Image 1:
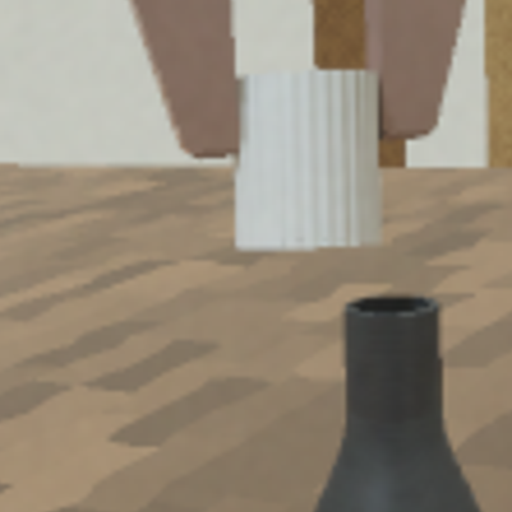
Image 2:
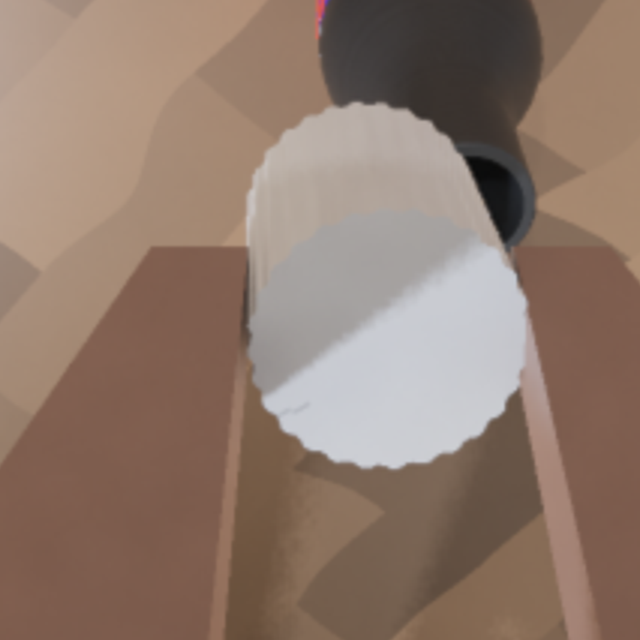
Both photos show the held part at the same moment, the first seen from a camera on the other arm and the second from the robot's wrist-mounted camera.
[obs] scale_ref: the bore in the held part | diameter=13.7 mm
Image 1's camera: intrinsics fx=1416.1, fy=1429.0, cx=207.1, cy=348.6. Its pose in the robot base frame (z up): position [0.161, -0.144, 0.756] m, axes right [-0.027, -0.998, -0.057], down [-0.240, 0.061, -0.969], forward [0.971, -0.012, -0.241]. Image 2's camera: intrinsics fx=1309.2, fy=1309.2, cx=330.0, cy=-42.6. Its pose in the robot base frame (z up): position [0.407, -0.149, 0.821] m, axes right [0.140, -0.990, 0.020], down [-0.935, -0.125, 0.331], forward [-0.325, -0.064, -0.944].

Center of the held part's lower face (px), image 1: (308, 244)
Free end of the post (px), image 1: (391, 304)
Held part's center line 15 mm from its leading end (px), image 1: (305, 132)
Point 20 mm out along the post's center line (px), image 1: (387, 155)
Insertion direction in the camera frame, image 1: [0.06, 0.97, 0.24]
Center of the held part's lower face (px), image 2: (361, 211)
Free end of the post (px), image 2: (466, 207)
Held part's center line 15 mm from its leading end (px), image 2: (379, 292)
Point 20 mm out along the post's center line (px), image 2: (496, 337)
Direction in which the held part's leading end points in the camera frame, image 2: [-0.06, -0.21, 0.98]
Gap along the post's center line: 8.2 mm
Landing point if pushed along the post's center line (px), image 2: (357, 165)
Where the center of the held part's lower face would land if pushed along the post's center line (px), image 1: (310, 304)

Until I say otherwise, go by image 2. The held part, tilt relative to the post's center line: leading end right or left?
Left

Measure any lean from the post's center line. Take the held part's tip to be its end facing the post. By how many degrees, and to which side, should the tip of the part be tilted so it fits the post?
4° to the right

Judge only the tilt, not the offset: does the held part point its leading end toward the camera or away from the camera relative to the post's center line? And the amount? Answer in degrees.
7 degrees away

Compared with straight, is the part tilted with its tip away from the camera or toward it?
It's tilted with its tip away from the camera.

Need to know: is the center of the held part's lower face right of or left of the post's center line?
Left

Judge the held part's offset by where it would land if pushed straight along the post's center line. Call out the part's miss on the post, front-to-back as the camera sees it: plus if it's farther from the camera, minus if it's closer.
-6.1 mm
